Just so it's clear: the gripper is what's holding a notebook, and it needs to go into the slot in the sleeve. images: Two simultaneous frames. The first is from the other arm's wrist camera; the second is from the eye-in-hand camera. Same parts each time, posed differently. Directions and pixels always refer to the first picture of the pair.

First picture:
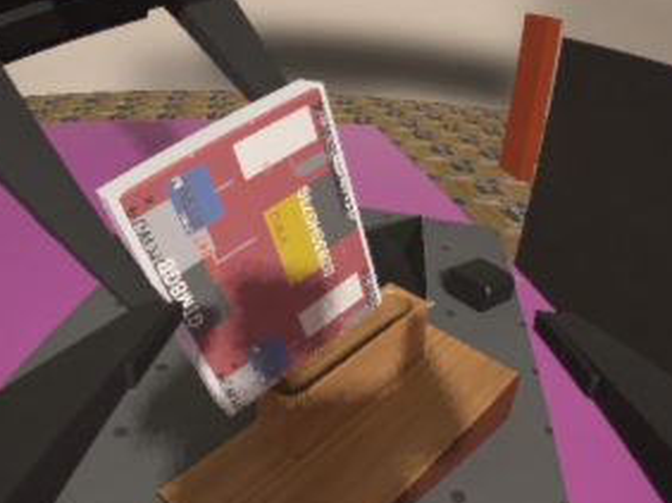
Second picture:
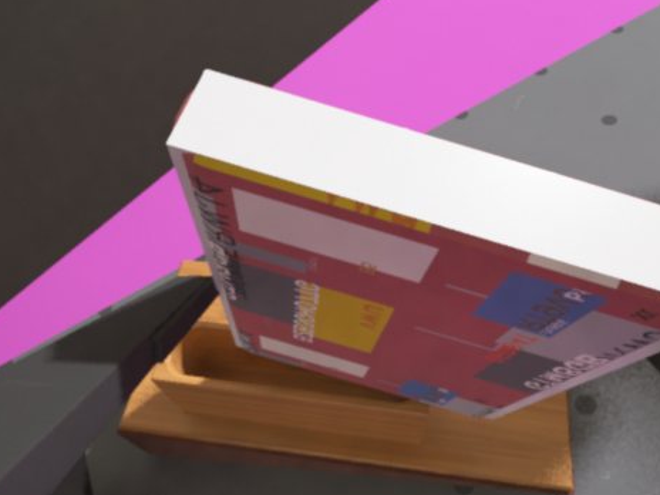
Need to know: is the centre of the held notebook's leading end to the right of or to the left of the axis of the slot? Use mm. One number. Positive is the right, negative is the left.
-18.1
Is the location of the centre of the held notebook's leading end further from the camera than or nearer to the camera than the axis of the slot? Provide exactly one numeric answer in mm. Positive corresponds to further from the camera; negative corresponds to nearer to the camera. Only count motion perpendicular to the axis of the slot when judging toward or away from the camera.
-15.0
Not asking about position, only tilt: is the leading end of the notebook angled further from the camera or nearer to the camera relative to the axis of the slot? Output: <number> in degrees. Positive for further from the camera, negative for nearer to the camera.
1
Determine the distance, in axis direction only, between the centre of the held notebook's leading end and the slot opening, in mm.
9.7

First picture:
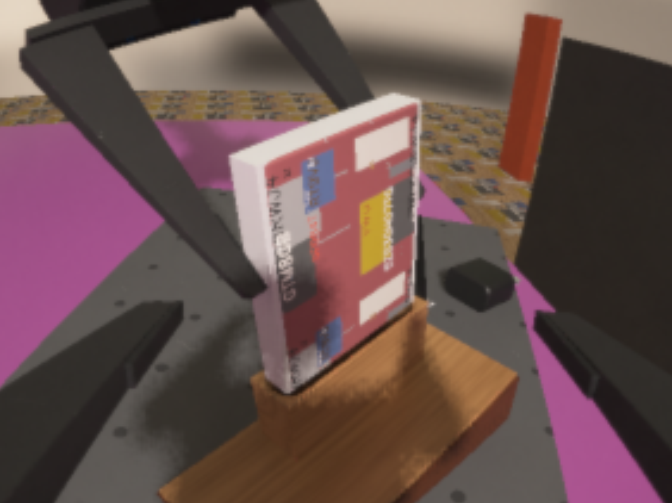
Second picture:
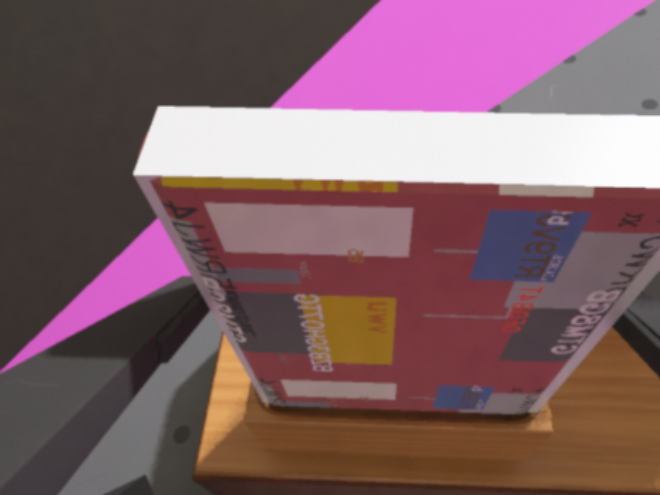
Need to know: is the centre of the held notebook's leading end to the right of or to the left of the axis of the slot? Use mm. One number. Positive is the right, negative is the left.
0.0
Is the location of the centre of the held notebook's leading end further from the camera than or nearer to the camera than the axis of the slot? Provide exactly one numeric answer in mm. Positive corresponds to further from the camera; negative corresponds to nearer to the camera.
0.0
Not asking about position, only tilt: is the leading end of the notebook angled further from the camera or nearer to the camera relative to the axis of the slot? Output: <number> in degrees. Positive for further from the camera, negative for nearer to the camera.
0
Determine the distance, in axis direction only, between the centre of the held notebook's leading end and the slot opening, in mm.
0.9

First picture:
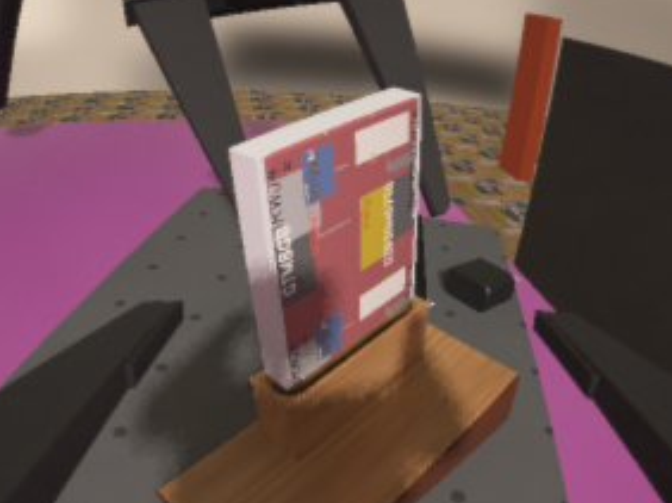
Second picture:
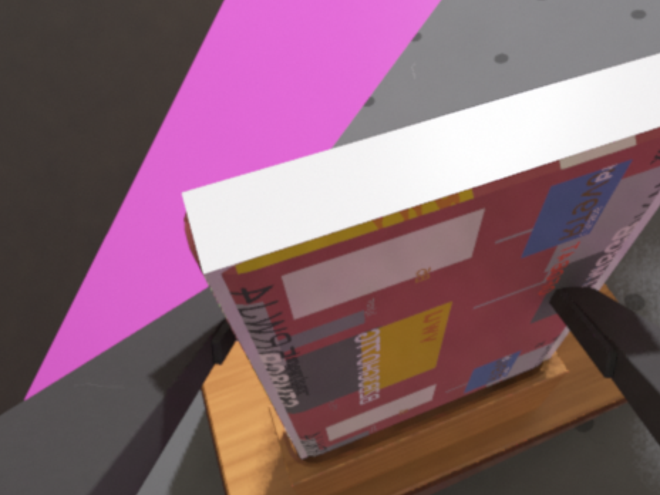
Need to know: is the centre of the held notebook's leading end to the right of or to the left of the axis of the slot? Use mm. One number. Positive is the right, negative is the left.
0.1
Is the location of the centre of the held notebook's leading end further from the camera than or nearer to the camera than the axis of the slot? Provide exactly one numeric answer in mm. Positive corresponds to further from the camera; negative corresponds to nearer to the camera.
0.3
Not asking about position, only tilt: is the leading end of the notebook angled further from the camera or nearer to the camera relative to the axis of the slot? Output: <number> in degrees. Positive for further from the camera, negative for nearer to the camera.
0
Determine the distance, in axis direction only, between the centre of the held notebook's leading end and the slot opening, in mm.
3.0

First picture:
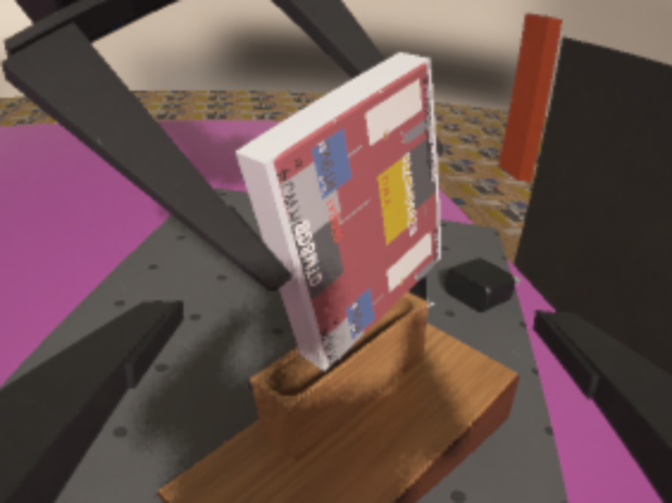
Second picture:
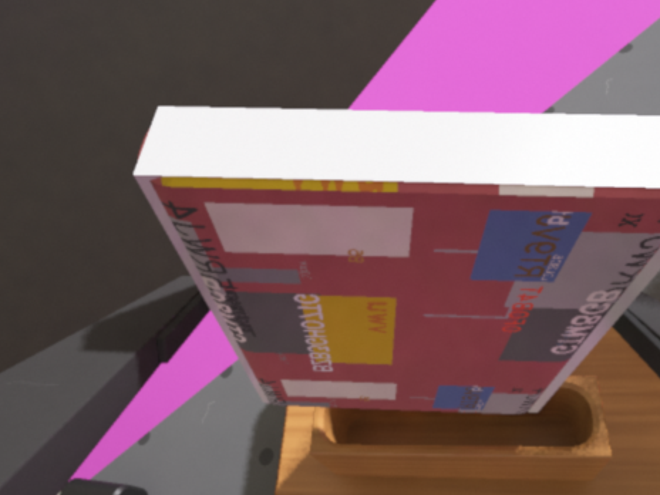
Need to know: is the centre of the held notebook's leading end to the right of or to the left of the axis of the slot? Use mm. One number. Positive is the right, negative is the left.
13.2
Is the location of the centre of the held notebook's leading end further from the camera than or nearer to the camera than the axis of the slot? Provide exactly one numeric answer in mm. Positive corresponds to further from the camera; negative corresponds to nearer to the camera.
6.9
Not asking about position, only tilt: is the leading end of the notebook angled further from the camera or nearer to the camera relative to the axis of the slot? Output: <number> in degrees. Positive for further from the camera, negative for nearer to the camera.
8
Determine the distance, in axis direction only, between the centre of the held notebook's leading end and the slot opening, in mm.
13.1

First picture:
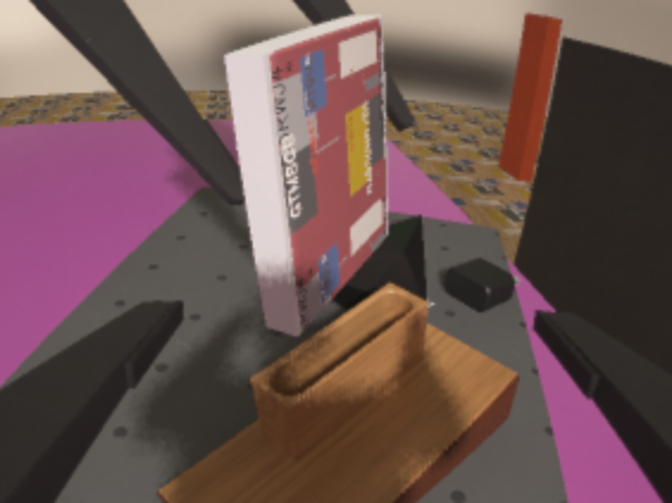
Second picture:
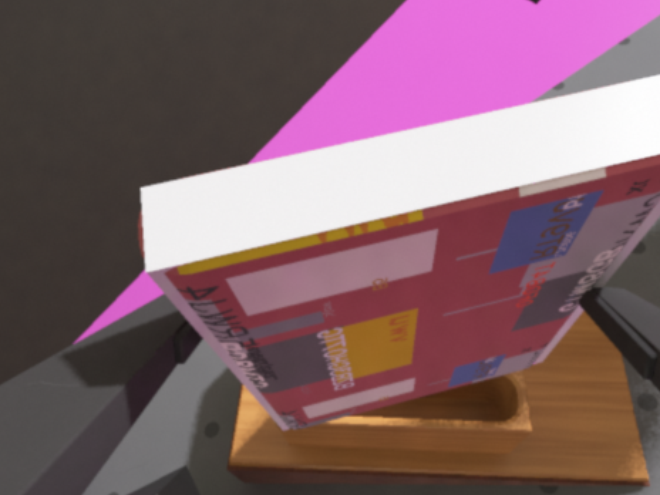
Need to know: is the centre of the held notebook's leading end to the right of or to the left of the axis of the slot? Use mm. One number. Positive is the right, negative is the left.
-3.1
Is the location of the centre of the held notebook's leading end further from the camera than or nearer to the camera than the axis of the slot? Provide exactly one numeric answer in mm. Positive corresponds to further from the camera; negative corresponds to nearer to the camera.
3.0
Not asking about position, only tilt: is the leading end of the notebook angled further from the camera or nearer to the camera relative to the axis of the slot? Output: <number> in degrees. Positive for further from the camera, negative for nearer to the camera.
-3
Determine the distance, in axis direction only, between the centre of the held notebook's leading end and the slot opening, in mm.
30.9

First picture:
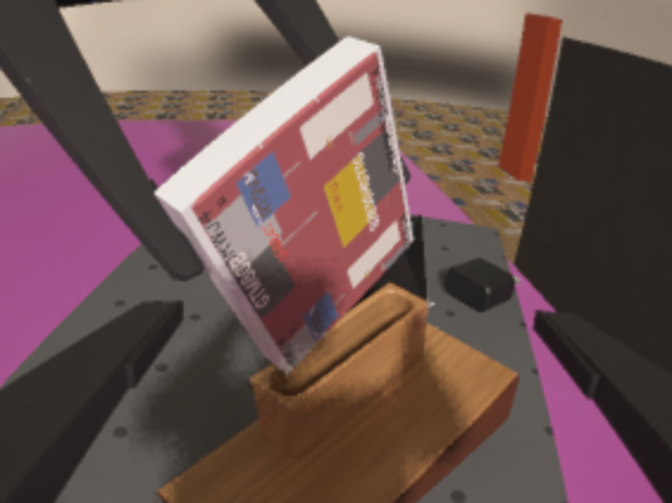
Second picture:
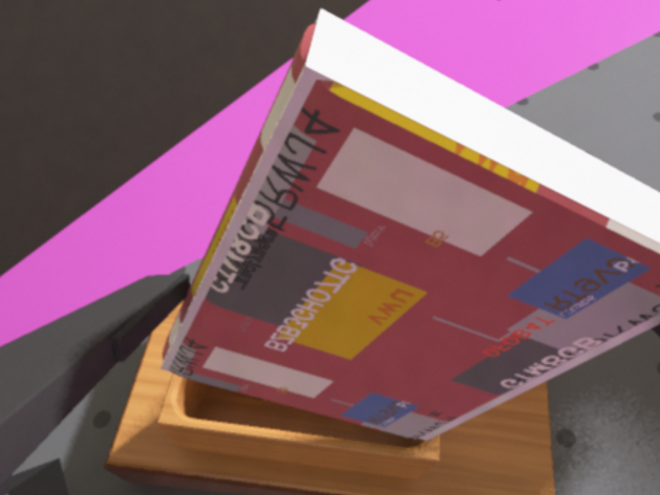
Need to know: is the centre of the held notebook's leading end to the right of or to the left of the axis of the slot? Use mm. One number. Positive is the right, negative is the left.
-0.6
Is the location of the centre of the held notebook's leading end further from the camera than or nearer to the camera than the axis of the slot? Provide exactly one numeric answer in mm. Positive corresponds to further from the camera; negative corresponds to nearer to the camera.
0.6
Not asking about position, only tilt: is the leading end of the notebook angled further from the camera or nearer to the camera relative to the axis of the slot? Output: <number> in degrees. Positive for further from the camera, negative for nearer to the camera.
19
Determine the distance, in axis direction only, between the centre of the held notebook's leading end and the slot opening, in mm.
22.6
